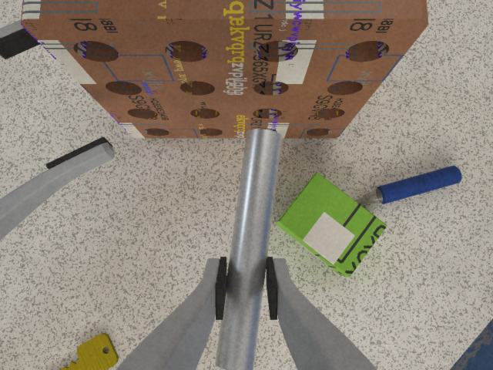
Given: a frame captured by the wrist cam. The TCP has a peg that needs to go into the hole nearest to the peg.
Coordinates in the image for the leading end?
(264, 134)
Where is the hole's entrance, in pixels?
(276, 51)
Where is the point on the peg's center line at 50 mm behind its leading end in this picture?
(246, 269)
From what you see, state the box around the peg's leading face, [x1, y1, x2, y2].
[246, 128, 282, 139]
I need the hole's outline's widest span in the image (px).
43 px
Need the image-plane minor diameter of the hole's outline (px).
21 px
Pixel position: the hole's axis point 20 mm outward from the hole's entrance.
(277, 103)
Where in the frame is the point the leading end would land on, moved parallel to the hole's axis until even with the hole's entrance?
(263, 59)
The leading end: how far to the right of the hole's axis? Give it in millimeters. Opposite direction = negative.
-4.9
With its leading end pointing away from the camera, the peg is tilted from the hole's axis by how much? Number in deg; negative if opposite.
0
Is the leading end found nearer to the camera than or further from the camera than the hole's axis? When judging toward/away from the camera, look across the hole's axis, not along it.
Further
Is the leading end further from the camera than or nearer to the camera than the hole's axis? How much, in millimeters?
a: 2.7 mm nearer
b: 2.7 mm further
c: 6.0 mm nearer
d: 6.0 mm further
d
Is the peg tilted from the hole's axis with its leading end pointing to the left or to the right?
Right
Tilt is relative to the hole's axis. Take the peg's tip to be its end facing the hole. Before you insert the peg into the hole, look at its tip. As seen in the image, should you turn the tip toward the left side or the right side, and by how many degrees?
The left side, 8 degrees
